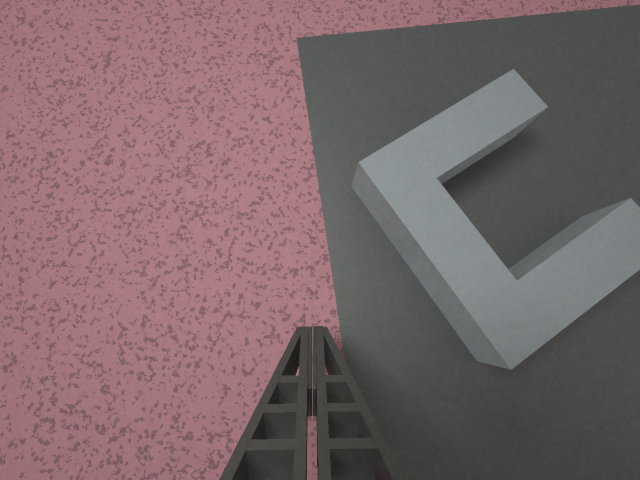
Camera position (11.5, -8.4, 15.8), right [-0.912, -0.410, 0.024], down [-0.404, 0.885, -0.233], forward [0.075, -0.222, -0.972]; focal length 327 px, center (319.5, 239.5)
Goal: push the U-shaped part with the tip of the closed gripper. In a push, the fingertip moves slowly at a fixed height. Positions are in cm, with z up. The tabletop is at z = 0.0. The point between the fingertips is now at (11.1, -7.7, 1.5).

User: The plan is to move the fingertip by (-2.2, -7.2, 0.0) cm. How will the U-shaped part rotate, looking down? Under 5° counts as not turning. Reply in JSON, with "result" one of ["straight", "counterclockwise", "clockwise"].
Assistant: {"result": "clockwise"}

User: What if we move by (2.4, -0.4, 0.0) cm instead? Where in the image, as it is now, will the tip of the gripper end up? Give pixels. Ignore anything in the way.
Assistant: (263, 306)

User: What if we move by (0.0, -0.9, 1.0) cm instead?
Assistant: (321, 319)

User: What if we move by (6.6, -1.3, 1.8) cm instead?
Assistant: (169, 237)

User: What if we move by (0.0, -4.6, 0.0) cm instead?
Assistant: (354, 240)
